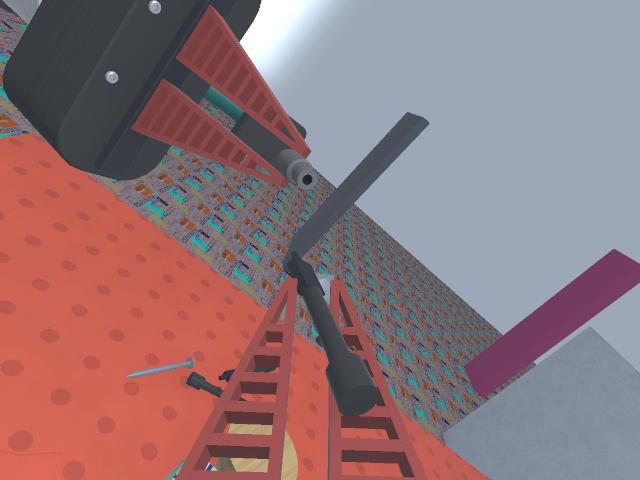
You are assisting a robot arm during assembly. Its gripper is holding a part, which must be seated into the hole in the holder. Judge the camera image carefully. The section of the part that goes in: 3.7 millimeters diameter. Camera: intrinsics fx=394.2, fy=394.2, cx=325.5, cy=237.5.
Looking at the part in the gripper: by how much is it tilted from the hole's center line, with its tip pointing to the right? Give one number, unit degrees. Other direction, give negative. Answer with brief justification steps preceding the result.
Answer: Tip at (294, 255)
50 mm back along its center line: (337, 353)
If it were straight, that would be at (356, 348)
The difference has a component of 18.7 px to the left
At about 3.74 px/mm, that's 18.7 / 3.74 = 5.0 mm
Its tail end leans asin(5.0 / 50) = 6° that way, so its tip points to the right
So: 6

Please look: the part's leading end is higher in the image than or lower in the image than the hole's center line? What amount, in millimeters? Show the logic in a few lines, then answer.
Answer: Tip at (294, 255), hole at (307, 179)
Gap along the axis ≈ 13.3 mm
Pushed straight in, it lands at (283, 238)
Its miss has a component of 54.6 px toward the bottom of the picture
Scale that way ≈ 2.42 px/mm
Offset = 54.6 / 2.42 = 22.6 mm
So: 22.6 mm lower

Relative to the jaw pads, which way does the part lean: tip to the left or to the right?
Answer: left
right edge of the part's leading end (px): (299, 254)
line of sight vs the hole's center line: 28 degrees
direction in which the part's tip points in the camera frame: [-0.28, -0.46, 0.84]
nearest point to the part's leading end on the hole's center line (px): (320, 192)
